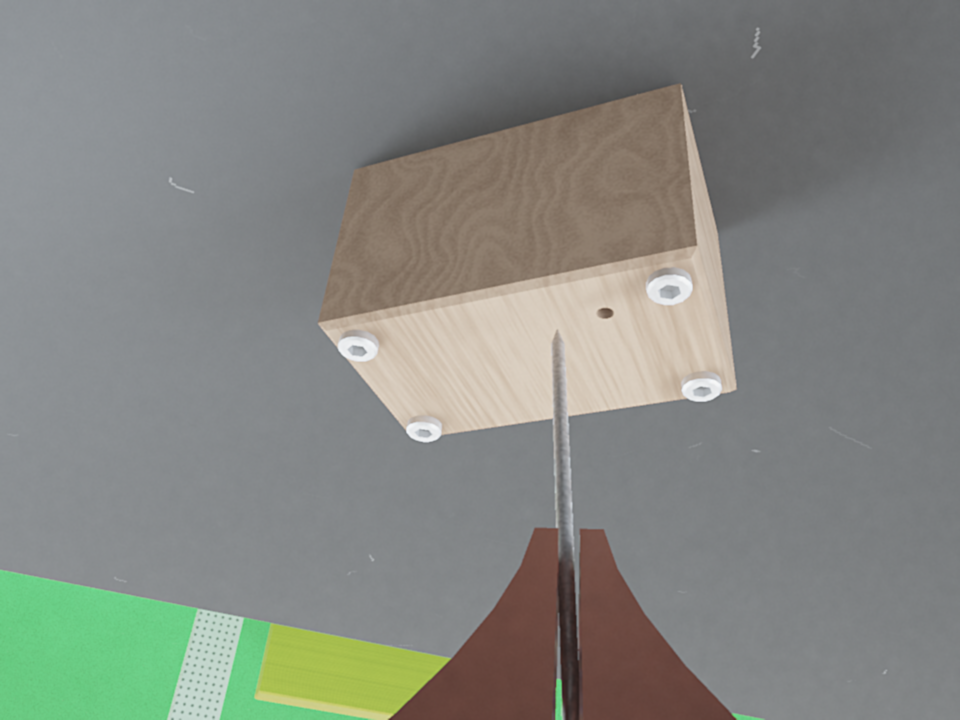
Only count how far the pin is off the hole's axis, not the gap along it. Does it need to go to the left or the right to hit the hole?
right
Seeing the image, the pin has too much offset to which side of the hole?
The left
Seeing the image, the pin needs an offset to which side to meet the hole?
The right
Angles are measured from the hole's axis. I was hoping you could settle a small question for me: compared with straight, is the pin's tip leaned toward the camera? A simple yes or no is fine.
No
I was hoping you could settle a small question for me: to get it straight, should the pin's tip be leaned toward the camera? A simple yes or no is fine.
Yes
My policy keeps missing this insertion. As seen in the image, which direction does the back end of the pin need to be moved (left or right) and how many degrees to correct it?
Left, 3 degrees
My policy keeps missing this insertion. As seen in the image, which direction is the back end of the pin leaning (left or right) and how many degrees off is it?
Right, 3 degrees
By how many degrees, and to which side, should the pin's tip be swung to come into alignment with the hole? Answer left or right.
3 degrees, right
